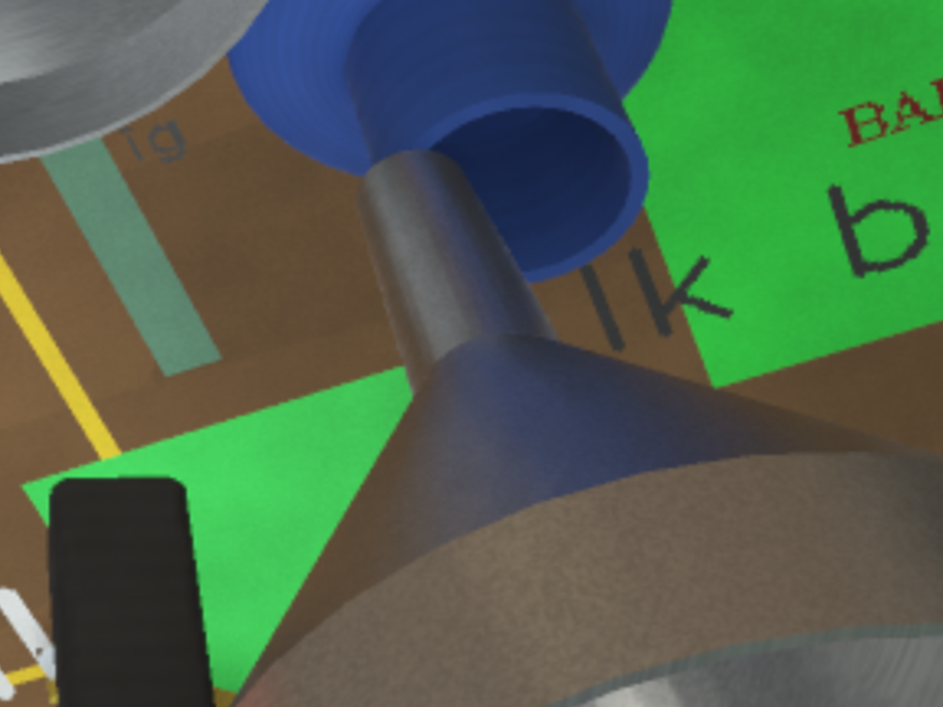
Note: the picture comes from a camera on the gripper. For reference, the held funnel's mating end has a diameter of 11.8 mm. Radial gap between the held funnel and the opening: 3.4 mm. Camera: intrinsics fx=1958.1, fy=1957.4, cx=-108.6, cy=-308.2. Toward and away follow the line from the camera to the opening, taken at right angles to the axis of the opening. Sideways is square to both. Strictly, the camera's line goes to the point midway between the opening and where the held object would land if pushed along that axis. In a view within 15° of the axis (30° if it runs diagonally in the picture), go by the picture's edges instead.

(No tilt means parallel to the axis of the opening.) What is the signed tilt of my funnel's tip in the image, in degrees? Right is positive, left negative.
-3.9°
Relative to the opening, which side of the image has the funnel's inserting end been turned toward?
Left
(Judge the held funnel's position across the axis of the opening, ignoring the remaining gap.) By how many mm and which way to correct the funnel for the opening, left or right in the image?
8 mm right
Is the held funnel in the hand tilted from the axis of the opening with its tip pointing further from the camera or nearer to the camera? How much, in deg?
Further, 5.1 deg
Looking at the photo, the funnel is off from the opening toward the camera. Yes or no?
Yes
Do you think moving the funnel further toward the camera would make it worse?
Yes
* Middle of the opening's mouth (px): [517, 192]
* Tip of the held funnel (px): [412, 196]
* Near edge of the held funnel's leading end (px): [395, 153]
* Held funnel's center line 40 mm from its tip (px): [582, 589]
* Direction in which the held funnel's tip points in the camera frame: [-0.03, -0.39, 0.92]
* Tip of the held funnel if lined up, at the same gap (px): [519, 198]
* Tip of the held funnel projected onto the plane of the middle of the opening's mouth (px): [410, 190]
